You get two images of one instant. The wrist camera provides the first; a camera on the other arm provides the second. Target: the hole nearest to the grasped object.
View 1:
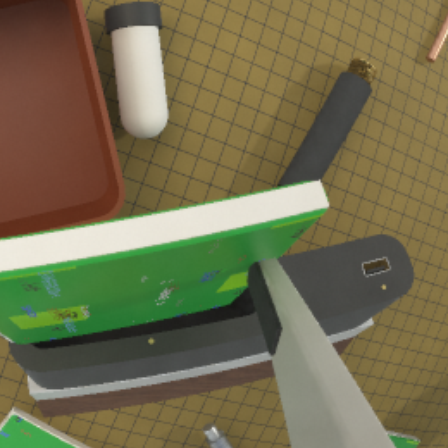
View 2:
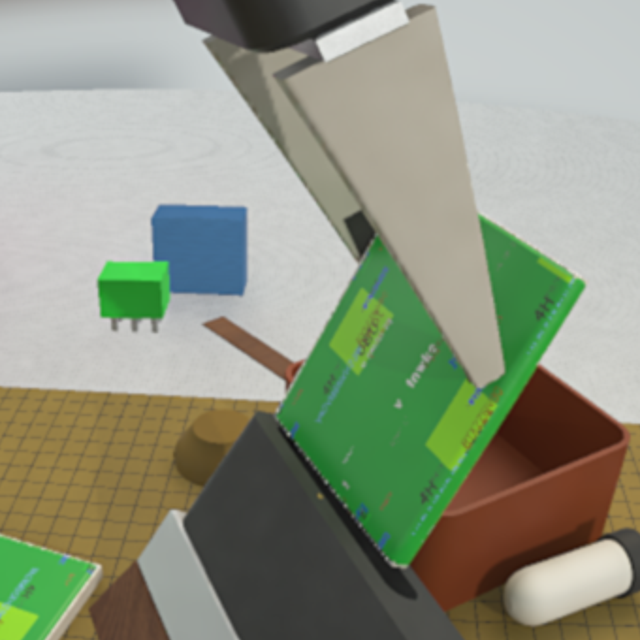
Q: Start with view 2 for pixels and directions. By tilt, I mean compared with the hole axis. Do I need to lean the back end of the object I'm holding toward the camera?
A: No.
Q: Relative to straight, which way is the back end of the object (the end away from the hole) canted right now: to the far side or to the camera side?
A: Camera side
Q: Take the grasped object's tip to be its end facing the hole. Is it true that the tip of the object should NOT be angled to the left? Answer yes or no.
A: no
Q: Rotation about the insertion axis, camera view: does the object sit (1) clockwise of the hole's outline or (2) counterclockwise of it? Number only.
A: 2
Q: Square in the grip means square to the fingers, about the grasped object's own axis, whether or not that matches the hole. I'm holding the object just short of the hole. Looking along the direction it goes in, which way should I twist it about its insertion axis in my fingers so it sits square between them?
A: Clockwise
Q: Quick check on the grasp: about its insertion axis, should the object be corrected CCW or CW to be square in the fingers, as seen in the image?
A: CW
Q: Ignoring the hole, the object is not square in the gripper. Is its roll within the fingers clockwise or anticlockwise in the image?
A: Anticlockwise
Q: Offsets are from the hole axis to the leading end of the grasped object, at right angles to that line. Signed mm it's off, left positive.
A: 5.3 mm
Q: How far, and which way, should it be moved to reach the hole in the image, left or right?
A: 5.3 mm right
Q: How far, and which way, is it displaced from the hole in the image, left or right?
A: 5.3 mm left
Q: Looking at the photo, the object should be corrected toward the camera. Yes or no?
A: Yes
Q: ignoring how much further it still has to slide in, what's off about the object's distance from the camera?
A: it's too far
